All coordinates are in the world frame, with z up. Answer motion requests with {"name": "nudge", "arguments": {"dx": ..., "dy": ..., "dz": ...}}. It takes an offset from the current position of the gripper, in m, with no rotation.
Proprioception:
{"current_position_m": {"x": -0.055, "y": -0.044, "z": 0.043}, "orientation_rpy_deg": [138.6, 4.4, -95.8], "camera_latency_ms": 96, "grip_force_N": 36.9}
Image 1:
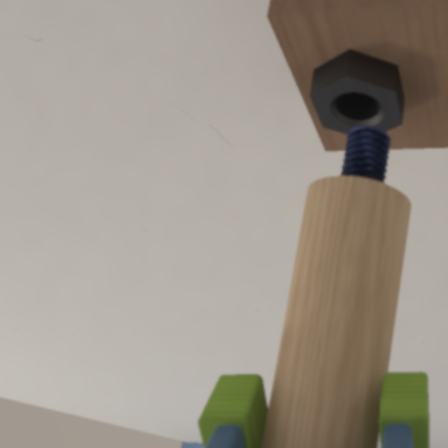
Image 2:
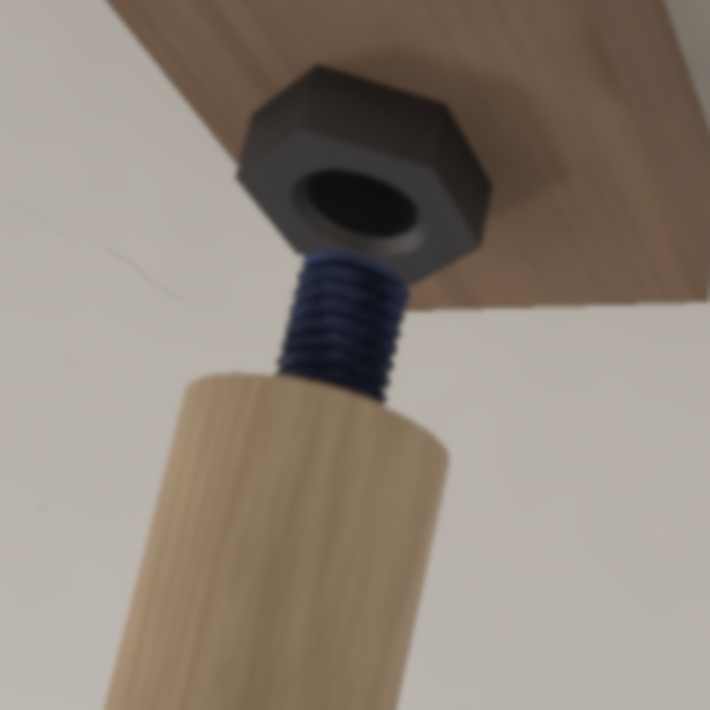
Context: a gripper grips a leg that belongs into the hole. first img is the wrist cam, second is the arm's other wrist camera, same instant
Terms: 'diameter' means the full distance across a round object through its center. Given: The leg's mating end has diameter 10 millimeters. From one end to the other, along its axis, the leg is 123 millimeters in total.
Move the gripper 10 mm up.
{"name": "nudge", "arguments": {"dx": 0.000, "dy": 0.000, "dz": 0.010}}
